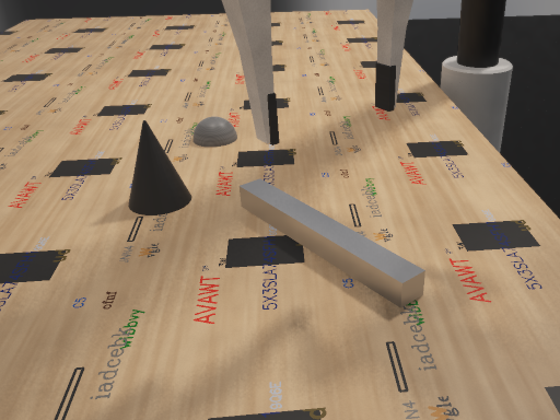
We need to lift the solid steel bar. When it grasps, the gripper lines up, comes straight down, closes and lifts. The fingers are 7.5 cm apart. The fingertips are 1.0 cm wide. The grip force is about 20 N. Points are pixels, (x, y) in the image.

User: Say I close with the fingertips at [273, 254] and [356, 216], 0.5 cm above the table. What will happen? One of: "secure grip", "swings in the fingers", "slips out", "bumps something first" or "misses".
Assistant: secure grip
